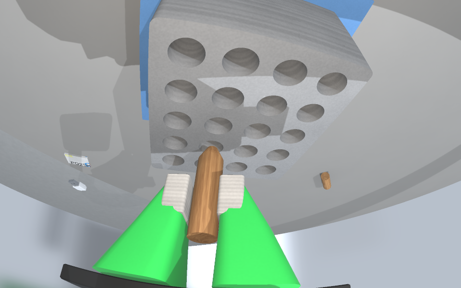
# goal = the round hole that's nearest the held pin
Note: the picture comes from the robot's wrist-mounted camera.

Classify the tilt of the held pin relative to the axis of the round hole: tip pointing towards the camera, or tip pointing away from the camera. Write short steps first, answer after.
If it were straight, the held pin would be seen about 59° from end-on
It's seen about 48° from end-on
Its tail end leans 59 - 48 = 11° towards the camera, so its tip points away from the camera
So: Away

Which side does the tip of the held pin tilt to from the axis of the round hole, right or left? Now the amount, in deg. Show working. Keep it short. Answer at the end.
Tip at (212, 149)
30 mm back along its center line: (205, 206)
If it were straight, that would be at (210, 212)
The difference has a component of 5.3 px left
At about 2.51 px/mm, that's 5.3 / 2.51 = 2.1 mm
Its tail end leans asin(2.1 / 30) = 4° that way, so its tip points right
So: Right, 4°

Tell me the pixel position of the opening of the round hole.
(211, 147)

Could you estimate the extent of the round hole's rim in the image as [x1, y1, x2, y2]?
[198, 140, 223, 153]

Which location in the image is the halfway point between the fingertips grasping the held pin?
(207, 188)

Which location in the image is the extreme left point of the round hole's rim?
(198, 147)

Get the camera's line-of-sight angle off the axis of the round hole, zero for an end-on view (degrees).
58°

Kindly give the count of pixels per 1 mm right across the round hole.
2.1

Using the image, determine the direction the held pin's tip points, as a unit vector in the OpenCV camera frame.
[0.04, -0.73, 0.68]

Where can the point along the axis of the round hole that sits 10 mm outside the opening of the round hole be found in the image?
(210, 166)

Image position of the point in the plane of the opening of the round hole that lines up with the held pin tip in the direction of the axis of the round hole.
(212, 146)
